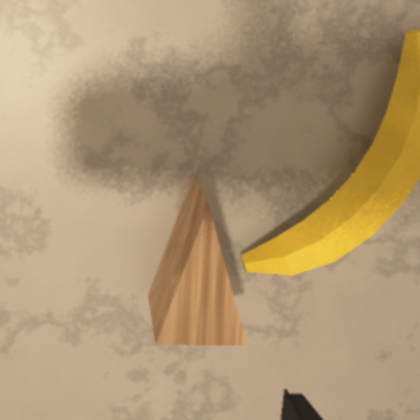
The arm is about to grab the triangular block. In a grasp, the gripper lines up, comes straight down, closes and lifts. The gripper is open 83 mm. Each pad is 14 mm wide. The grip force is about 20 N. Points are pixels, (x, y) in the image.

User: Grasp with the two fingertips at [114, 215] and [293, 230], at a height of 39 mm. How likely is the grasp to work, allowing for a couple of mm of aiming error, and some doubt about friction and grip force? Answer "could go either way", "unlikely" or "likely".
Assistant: likely
